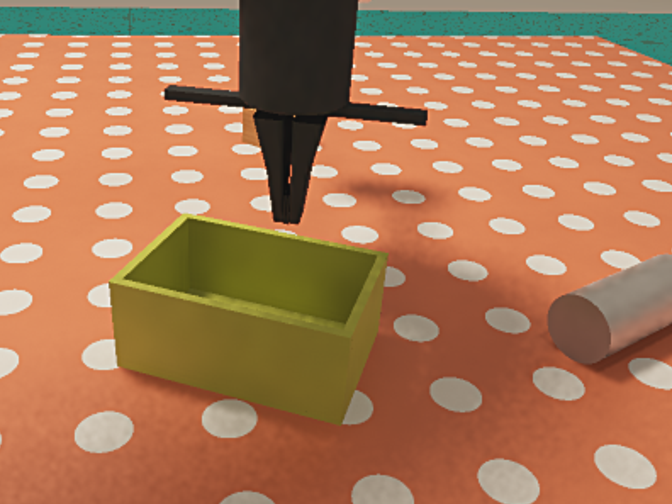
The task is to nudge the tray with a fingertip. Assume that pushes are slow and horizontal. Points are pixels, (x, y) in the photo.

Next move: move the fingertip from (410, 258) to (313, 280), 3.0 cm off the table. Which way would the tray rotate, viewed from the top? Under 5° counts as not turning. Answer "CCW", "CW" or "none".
CW
